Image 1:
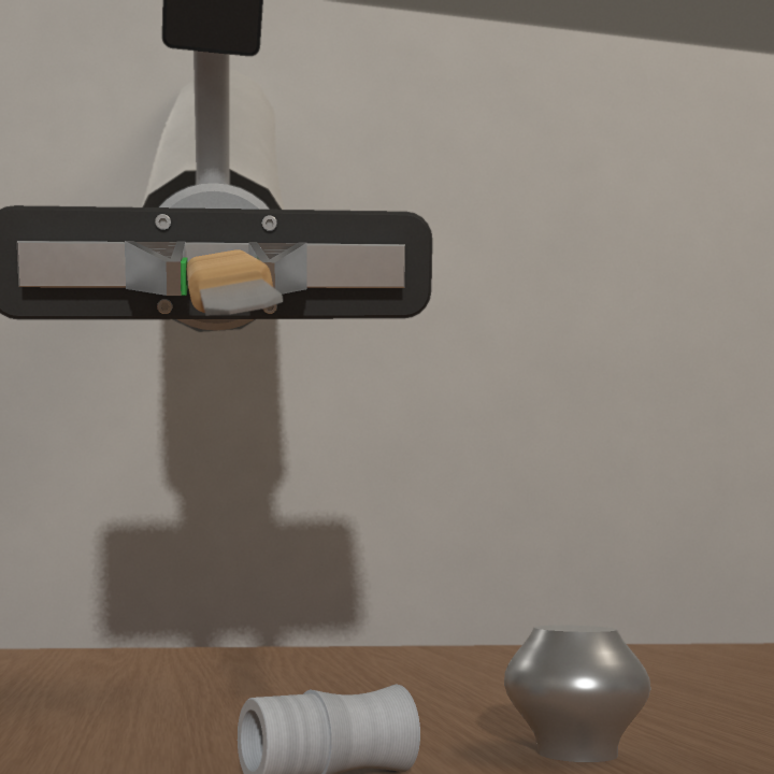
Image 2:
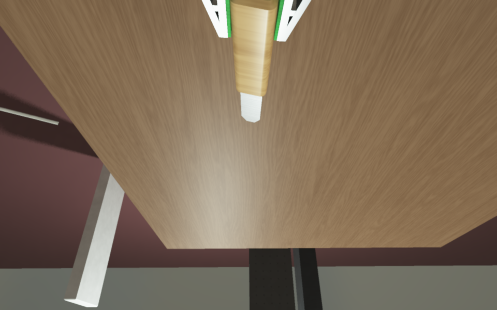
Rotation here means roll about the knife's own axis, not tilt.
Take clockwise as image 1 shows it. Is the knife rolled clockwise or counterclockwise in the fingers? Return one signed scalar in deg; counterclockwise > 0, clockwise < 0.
10
